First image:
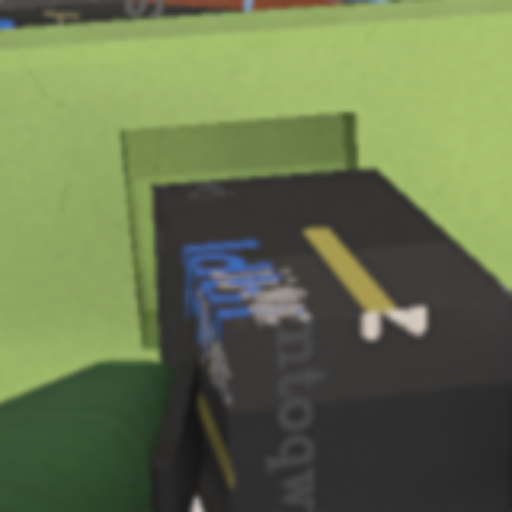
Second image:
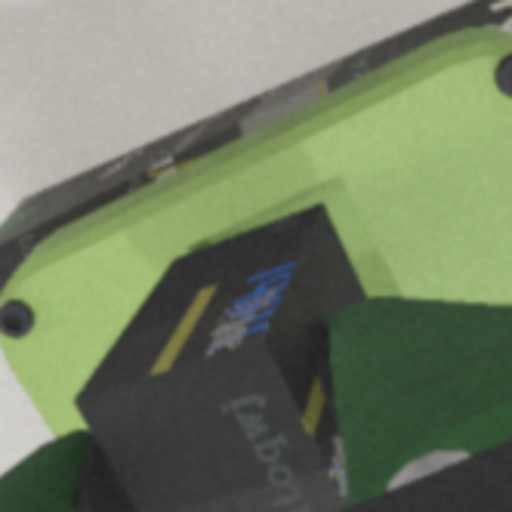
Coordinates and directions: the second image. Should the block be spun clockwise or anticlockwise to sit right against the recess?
anticlockwise
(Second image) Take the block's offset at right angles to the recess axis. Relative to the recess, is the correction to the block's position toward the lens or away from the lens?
Away from the lens
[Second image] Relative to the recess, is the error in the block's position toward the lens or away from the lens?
Toward the lens
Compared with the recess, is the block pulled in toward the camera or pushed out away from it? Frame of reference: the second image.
Pulled in
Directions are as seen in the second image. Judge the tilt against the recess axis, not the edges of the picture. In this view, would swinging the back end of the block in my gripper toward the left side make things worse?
Yes
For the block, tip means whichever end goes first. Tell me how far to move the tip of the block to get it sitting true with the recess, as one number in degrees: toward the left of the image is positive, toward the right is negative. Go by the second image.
7°
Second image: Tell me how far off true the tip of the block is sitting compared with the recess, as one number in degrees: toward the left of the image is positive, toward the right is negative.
-7°
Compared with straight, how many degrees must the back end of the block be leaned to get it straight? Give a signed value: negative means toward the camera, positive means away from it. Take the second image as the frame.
-4°
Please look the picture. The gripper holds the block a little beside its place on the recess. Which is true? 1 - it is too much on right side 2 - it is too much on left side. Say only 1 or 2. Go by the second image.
2
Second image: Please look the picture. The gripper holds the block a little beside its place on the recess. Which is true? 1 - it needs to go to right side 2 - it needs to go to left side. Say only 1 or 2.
1
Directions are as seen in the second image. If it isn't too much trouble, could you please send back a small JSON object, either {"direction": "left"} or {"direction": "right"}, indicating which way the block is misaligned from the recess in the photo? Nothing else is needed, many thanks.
{"direction": "left"}
